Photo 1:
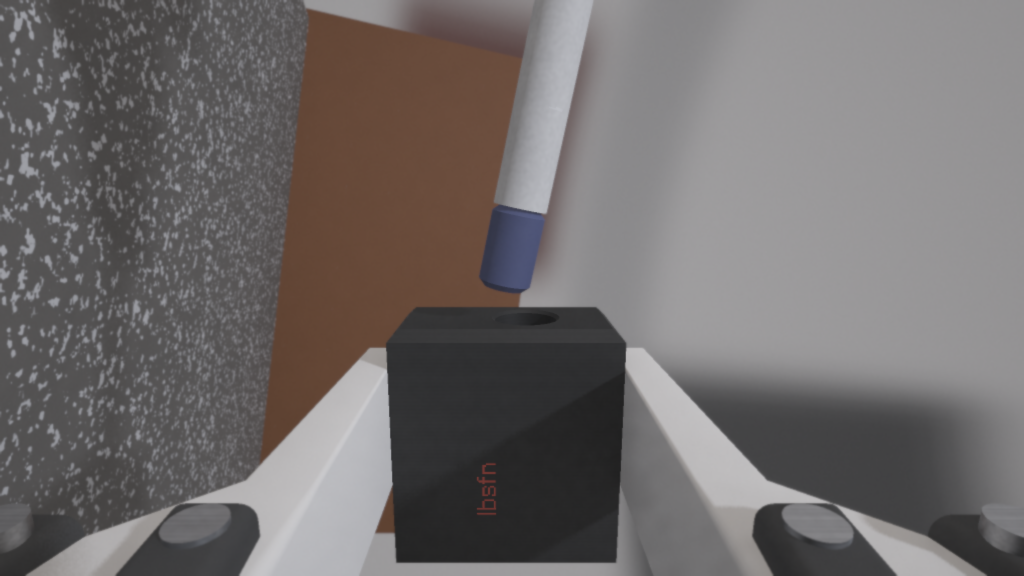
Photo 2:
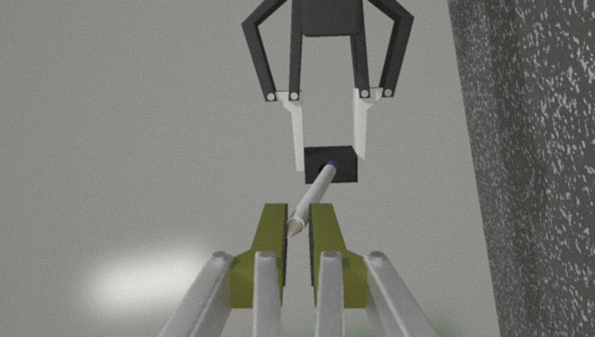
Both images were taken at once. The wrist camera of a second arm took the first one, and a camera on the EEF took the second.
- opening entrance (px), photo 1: [525, 316]
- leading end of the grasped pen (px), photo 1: [503, 288]
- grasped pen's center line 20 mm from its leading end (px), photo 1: [531, 156]
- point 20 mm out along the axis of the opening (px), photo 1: [526, 191]
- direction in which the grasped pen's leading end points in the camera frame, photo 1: [-0.20, 0.96, 0.20]
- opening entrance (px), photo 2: [326, 170]
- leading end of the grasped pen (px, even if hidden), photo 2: [332, 166]
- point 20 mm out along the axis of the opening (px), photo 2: [328, 178]
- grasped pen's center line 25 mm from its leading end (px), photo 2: [326, 175]
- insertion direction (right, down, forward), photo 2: [0.01, -0.23, 0.97]
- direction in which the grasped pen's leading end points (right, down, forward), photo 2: [0.21, -0.23, 0.95]
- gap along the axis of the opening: 5.5 mm
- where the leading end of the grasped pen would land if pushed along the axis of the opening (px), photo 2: [331, 164]
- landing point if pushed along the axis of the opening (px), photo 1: [503, 323]
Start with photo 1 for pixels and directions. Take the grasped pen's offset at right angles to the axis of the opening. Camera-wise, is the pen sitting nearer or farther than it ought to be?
nearer
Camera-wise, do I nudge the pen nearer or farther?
farther
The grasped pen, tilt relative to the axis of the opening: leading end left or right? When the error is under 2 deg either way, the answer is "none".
left
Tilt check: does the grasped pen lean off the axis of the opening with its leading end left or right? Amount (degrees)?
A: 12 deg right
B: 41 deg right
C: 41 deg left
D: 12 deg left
D
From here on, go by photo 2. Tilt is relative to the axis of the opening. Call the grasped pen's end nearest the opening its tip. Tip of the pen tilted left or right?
Right
